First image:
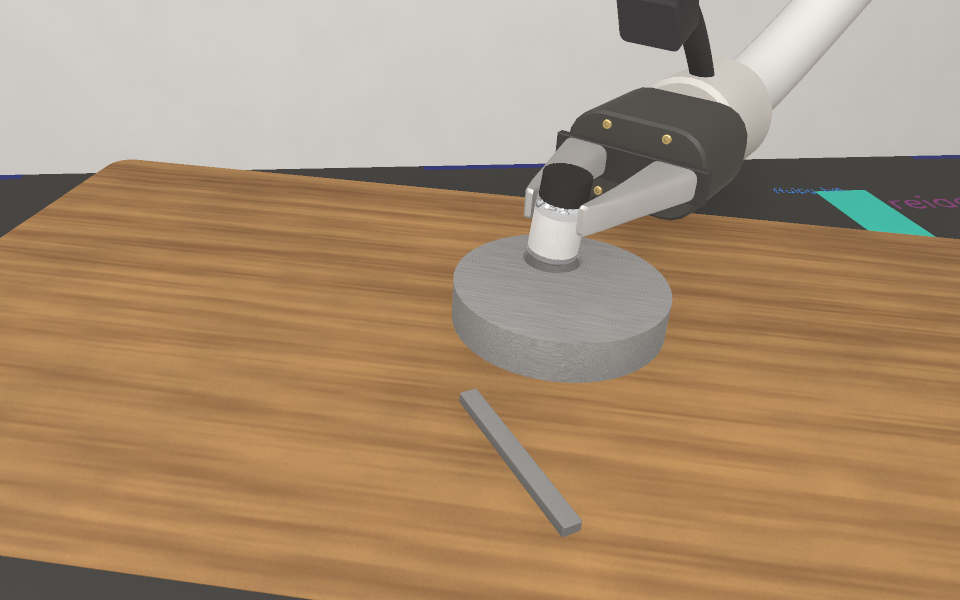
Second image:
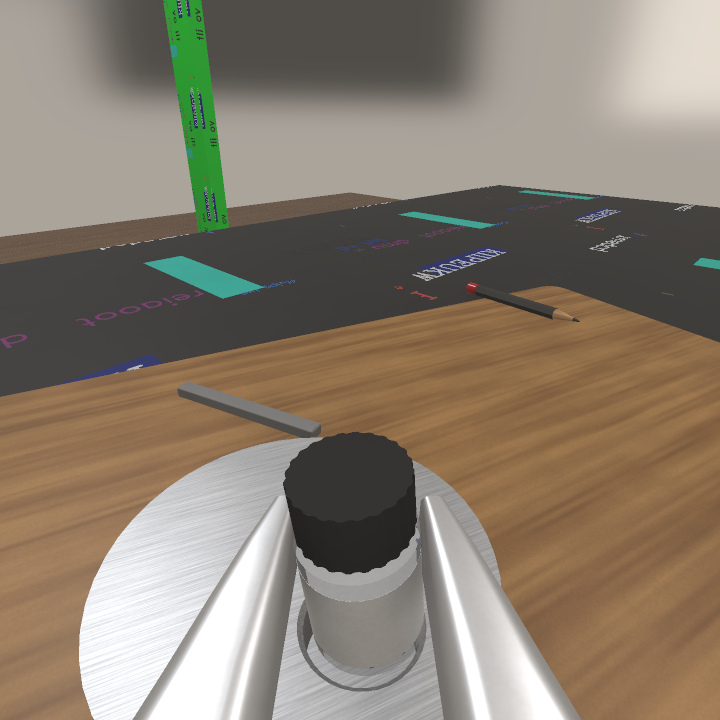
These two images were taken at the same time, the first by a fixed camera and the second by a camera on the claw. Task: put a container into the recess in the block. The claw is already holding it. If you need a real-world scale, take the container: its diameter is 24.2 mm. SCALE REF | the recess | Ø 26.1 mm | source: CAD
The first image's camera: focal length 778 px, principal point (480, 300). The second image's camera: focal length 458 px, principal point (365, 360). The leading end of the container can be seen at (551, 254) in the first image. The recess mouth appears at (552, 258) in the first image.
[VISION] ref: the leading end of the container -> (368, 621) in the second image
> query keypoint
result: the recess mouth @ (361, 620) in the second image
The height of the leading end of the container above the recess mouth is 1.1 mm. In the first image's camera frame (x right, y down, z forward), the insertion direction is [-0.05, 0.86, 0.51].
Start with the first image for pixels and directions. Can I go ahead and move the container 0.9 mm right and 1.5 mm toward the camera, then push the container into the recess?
No. Swing the container's top 5 deg left and 2 deg away from the camera, pivoting on its leading end. Then make that move, and push it straight in.
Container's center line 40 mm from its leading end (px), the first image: (567, 179)
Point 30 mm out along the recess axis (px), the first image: (559, 200)
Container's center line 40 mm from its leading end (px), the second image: (350, 483)
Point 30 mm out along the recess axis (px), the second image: (363, 522)
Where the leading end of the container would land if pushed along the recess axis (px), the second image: (368, 624)
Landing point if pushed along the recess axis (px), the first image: (550, 256)
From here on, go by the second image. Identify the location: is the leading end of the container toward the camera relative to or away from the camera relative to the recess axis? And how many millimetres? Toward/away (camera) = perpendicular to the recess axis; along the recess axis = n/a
Toward, 0.9 mm
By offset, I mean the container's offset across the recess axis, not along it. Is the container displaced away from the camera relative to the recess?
No
